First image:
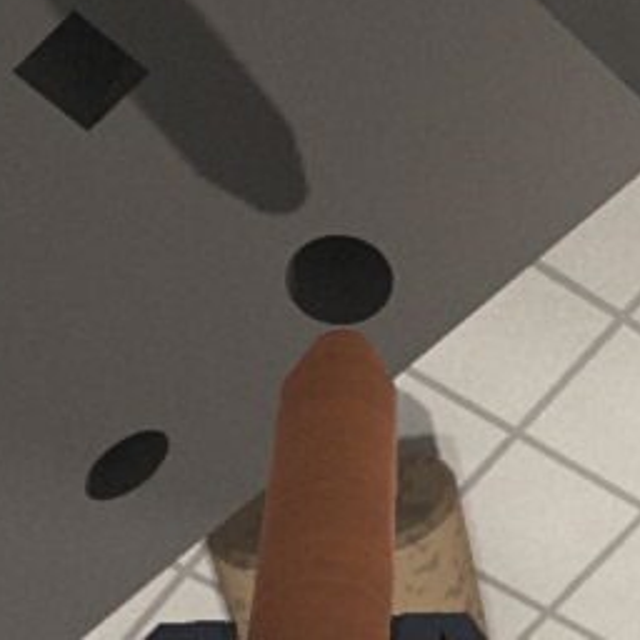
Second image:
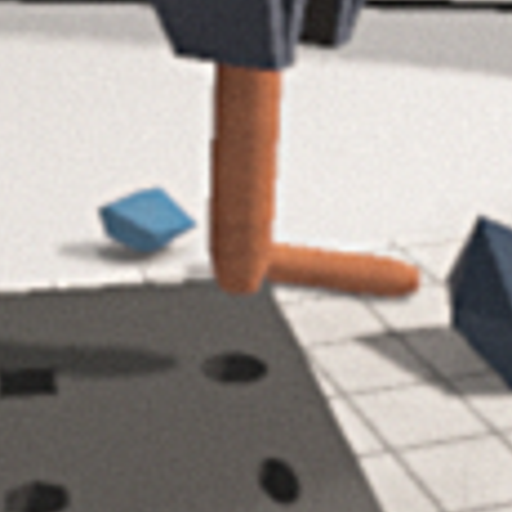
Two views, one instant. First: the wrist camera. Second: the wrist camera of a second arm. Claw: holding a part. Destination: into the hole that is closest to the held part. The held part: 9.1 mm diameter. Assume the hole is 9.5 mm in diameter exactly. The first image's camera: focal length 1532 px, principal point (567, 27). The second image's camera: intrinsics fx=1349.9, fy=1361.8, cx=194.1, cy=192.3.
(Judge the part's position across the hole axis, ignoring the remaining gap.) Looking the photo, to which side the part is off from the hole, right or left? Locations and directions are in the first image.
Right

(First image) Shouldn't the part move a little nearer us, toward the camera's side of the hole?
No

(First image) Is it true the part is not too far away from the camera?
Yes

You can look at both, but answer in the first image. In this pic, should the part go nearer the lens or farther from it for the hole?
Farther

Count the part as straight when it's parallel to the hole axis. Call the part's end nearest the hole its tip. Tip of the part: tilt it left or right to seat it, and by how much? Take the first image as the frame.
Right by 2°
